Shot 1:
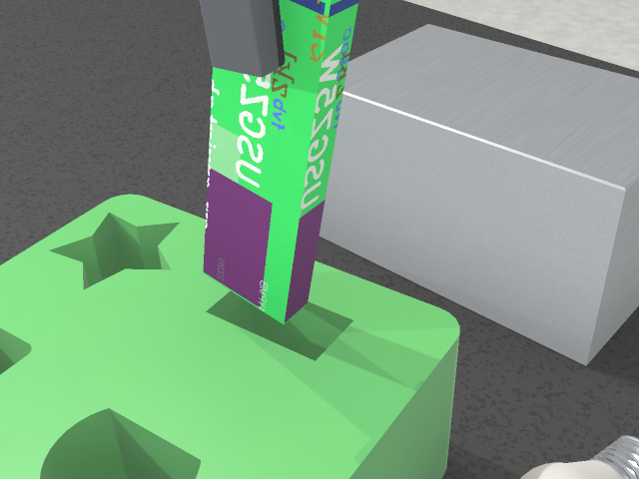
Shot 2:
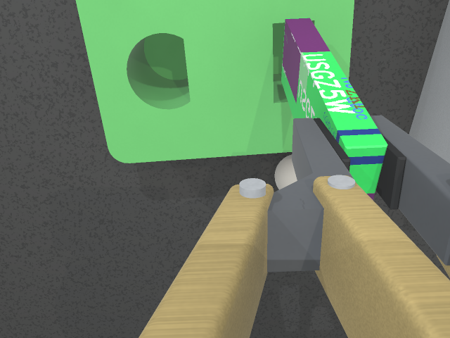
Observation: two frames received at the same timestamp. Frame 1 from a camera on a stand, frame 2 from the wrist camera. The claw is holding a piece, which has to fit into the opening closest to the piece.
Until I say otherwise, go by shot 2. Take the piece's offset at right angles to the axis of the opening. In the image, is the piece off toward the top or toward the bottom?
Top
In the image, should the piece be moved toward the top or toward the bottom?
Bottom
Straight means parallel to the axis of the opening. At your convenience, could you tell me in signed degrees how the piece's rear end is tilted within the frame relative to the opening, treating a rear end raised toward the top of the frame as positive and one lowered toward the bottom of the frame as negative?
-10°
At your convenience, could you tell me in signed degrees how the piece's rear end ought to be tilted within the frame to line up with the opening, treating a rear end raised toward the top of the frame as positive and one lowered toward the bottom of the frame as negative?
+10°
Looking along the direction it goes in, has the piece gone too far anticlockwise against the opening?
No
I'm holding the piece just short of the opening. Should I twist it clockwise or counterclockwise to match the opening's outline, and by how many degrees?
Counterclockwise, 2 degrees.
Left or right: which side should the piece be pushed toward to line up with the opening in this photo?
right
